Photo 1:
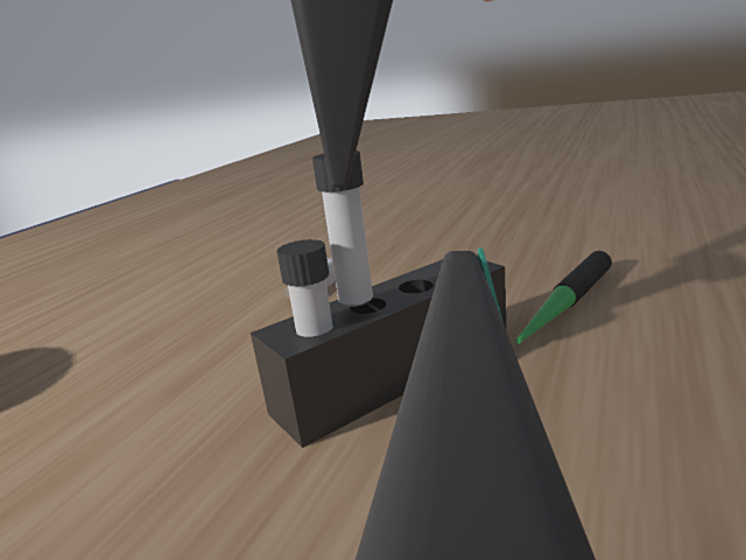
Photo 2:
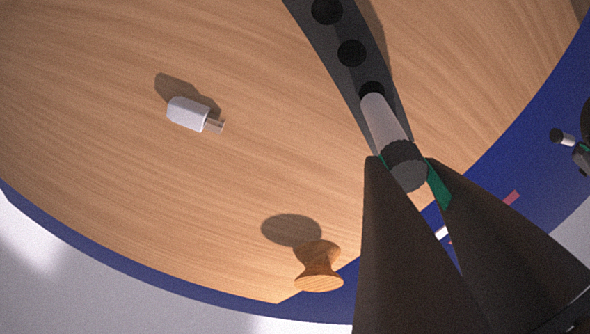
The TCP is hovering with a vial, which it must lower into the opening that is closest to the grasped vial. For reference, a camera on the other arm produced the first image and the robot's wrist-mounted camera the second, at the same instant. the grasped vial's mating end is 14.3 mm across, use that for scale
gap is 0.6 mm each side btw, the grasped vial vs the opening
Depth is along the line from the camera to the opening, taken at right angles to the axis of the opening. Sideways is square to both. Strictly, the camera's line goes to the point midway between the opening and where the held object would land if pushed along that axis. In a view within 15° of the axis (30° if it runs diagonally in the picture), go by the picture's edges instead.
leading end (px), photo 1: [355, 299]
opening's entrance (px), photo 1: [368, 305]
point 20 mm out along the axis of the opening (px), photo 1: [362, 260]
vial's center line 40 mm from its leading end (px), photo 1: [342, 204]
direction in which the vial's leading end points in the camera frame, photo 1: [0.11, 0.92, 0.37]
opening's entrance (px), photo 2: [372, 93]
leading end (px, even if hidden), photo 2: [372, 103]
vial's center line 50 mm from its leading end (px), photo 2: [400, 162]
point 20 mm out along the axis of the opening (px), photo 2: [381, 110]
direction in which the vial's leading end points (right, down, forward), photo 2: [0.04, -0.67, 0.74]
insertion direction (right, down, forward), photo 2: [0.03, -0.67, 0.75]
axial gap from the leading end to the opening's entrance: 3.4 mm
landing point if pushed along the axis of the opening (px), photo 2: [371, 100]
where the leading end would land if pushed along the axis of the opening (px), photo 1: [356, 307]
